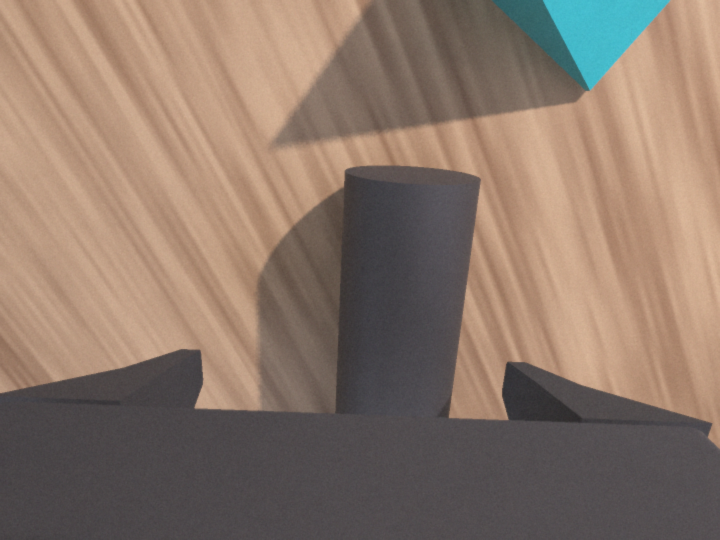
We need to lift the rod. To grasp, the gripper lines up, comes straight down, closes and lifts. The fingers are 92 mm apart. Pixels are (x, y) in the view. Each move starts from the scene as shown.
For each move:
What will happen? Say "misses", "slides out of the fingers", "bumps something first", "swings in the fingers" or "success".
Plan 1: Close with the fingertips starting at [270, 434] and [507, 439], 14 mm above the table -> success
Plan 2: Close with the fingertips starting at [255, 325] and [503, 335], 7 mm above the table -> success
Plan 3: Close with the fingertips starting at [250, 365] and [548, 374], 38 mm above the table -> slides out of the fingers
